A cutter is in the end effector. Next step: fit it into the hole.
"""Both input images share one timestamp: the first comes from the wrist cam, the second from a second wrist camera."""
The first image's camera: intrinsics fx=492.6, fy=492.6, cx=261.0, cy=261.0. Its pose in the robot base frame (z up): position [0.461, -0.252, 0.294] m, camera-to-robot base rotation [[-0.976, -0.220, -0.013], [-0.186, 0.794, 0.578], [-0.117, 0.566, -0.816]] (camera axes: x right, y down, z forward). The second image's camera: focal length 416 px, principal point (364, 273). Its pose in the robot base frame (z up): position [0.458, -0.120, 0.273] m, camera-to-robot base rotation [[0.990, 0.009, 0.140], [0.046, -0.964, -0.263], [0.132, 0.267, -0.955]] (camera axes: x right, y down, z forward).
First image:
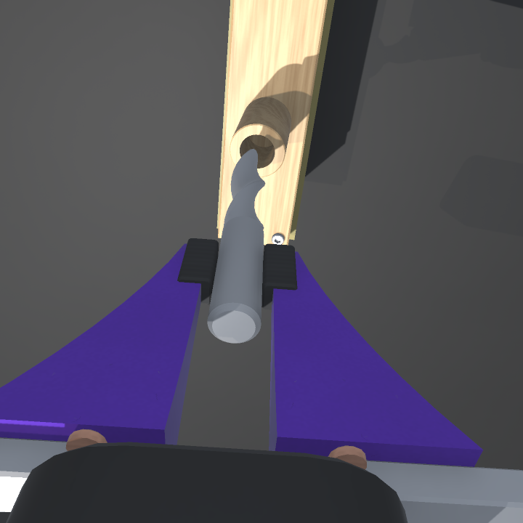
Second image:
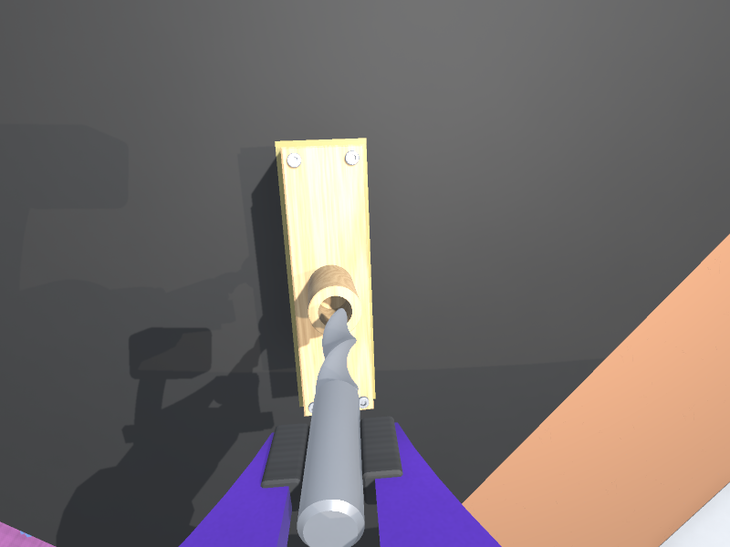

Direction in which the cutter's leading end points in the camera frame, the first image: [0.02, -0.56, 0.83]
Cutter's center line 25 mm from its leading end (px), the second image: (338, 355)
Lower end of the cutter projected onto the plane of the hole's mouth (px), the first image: (254, 151)
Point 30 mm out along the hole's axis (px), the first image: (245, 187)
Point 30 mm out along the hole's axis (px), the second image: (341, 345)
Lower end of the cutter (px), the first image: (250, 163)
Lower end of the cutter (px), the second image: (340, 322)
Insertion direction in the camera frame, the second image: [-0.13, -0.27, 0.95]
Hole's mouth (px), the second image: (335, 312)
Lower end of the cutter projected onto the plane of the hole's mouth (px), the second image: (338, 311)

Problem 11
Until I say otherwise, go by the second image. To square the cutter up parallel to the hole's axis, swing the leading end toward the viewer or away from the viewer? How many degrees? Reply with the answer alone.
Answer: 0 degrees
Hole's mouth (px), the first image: (257, 151)

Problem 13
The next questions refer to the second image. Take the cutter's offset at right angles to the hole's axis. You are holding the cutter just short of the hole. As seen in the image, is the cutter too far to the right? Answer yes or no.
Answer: Yes

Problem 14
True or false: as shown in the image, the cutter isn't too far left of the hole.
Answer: True

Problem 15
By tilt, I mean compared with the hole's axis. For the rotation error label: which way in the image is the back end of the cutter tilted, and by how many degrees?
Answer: Left, 6°

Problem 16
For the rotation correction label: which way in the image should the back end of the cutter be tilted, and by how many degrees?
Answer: Right, 6°
